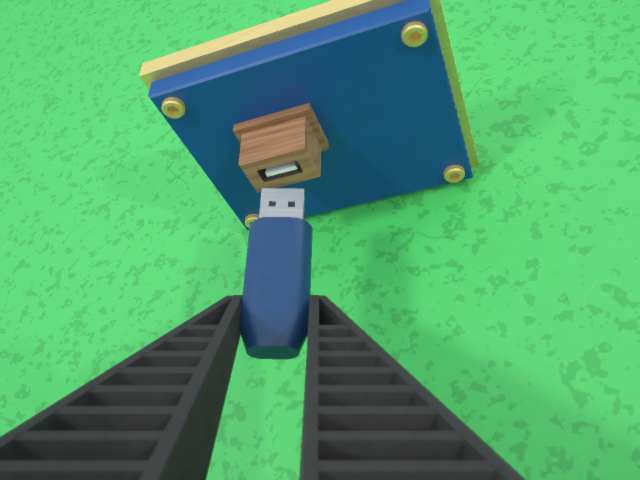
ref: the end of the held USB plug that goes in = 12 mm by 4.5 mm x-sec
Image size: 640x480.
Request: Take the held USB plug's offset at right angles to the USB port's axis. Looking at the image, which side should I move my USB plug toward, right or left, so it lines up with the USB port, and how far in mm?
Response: Left, 1.3 mm
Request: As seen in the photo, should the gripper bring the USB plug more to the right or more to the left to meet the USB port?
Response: It should bring it more to the left.
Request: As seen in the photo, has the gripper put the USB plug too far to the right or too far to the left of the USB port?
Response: It has put it too far to the right.
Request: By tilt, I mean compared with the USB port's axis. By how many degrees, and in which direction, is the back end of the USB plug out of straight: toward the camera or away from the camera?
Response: 3°, away from the camera
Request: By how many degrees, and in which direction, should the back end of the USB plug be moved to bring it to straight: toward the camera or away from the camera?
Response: 3°, toward the camera
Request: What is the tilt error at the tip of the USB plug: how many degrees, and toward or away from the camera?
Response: 3° toward the camera
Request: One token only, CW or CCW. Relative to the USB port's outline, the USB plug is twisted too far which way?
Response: CW
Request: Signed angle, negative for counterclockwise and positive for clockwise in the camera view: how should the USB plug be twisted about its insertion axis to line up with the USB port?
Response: -20°
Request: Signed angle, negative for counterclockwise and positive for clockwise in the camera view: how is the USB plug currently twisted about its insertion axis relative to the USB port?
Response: 20°
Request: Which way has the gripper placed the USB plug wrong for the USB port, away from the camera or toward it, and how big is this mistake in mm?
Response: Toward the camera, 1.9 mm.
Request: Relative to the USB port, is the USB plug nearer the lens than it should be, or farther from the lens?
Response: Nearer
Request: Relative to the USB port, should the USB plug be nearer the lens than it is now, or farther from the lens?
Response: Farther
